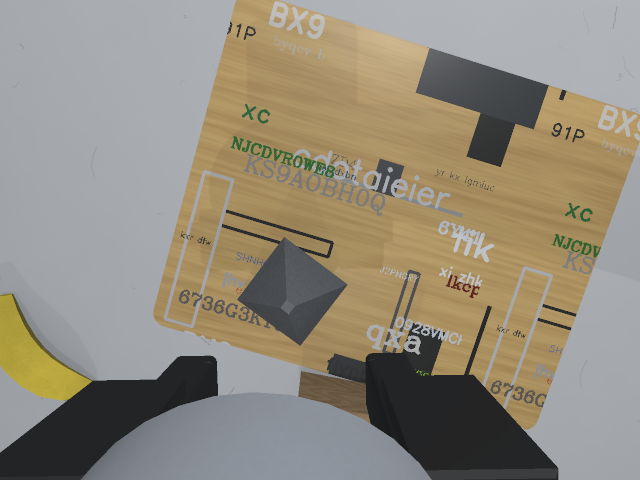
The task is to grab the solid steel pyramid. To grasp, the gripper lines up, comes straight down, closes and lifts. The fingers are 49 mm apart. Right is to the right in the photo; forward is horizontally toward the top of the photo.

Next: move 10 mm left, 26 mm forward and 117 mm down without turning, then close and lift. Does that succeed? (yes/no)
no

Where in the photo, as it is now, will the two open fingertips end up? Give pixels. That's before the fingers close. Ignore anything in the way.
(249, 257) and (327, 256)

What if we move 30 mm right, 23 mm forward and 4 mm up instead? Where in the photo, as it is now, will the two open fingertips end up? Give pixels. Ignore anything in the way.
(308, 317) and (462, 315)

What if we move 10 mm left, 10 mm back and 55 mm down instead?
(228, 350) and (330, 348)

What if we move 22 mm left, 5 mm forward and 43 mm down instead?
(193, 325) and (303, 324)

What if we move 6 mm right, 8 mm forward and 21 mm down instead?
(247, 337) and (374, 335)
